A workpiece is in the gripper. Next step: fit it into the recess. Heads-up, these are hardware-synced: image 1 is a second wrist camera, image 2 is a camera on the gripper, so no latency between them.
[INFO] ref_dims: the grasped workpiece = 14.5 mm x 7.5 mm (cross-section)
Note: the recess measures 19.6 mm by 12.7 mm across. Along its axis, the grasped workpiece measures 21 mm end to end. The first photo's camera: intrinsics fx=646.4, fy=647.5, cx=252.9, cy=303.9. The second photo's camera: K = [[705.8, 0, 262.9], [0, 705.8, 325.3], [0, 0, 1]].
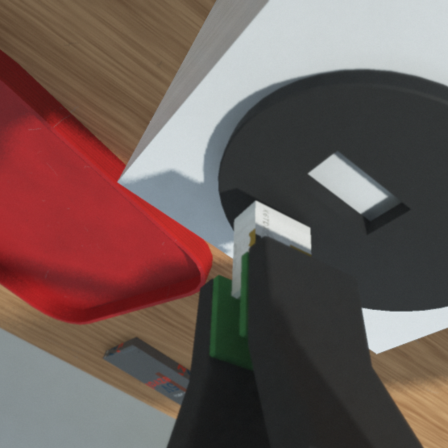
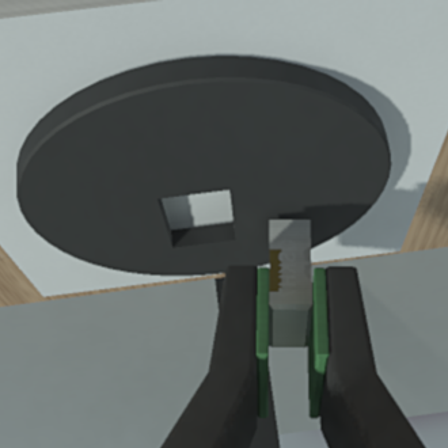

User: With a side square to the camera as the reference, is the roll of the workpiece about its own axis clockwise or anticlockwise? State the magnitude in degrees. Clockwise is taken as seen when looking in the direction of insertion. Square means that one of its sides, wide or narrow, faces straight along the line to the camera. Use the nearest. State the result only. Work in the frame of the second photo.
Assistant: clockwise, 2.1°

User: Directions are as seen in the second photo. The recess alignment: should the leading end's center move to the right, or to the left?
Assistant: left

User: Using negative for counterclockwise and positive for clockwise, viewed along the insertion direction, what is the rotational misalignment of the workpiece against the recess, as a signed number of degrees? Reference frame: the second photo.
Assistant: +1.6°

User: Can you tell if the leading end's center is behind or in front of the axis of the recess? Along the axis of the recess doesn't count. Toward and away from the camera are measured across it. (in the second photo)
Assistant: behind

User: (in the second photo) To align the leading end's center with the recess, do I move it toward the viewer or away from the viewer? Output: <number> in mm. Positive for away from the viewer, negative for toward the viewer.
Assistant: -7.8

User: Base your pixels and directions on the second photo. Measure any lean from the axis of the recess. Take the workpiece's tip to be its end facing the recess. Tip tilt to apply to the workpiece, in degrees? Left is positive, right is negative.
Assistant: +7.5°

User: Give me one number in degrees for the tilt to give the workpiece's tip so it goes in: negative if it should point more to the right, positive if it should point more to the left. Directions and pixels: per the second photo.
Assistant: +7.5°

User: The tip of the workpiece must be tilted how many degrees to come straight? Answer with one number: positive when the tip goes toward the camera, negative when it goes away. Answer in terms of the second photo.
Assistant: +13.3°
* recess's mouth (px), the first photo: [353, 195]
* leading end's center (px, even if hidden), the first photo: [272, 221]
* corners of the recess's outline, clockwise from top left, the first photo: [296, 182], [337, 150], [411, 209], [367, 235]
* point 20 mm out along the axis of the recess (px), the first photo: [332, 274]
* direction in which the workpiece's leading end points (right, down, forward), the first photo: [0.01, -0.85, 0.53]
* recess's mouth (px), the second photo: [199, 221]
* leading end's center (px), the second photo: [288, 241]
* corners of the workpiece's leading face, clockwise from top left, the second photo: [273, 219], [305, 219], [302, 261], [272, 261]
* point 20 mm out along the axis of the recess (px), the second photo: [210, 320]
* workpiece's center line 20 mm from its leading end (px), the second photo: [289, 327]
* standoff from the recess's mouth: 2.9 mm
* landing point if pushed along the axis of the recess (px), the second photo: [286, 228]
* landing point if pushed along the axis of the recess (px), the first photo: [275, 211]

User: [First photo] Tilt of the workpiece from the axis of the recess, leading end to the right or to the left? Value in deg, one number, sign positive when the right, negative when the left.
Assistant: -15.2

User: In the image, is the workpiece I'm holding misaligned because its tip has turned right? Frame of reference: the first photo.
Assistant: No

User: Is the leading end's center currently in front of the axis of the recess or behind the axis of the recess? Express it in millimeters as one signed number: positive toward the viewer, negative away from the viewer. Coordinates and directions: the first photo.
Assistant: -11.4
